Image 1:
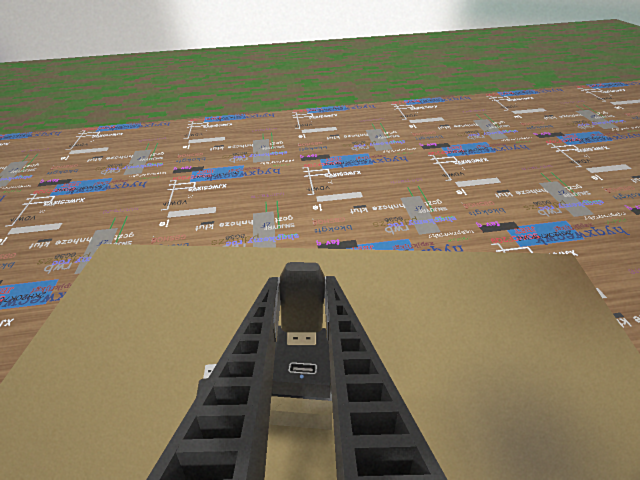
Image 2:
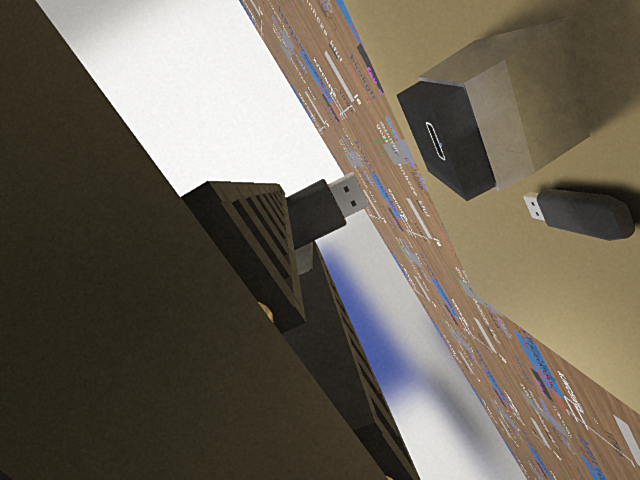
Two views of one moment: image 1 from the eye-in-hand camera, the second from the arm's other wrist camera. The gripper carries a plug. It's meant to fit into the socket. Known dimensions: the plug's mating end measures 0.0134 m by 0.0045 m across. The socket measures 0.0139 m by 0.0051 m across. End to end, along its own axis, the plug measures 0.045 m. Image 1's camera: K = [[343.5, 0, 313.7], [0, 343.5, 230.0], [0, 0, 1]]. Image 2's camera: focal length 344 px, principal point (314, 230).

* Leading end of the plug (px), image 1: (301, 341)
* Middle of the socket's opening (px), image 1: (302, 368)
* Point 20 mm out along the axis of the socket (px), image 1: (301, 343)
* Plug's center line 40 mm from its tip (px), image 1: (302, 275)
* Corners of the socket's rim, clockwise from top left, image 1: (291, 363), (315, 365), (315, 373), (289, 371)
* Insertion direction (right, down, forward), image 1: [0.01, 0.85, 0.52]
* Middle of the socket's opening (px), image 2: (435, 141)
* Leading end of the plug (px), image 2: (361, 188)
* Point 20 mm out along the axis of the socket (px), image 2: (386, 168)
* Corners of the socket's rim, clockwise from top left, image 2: (426, 123), (431, 125), (444, 159), (439, 155)
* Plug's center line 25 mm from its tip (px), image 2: (300, 219)
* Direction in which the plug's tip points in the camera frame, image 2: [0.89, -0.43, -0.16]
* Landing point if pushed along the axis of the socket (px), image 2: (444, 142)
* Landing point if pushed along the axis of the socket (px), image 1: (303, 383)
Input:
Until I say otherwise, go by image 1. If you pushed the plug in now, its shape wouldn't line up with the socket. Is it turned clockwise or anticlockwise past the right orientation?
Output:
It's turned anticlockwise past it.
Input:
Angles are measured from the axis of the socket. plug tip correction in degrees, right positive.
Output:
2
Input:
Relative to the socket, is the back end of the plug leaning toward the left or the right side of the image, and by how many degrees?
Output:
Toward the right side, 2 degrees
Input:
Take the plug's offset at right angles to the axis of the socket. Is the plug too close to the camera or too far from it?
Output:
Too close
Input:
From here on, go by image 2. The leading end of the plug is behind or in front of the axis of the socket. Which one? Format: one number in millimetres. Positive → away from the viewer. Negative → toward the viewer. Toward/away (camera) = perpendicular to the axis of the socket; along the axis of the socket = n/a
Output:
-8.9
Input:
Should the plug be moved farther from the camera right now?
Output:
Yes
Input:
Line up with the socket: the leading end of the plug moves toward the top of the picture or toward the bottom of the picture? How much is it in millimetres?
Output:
Up, 2.0 mm
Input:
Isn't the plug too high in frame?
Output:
No
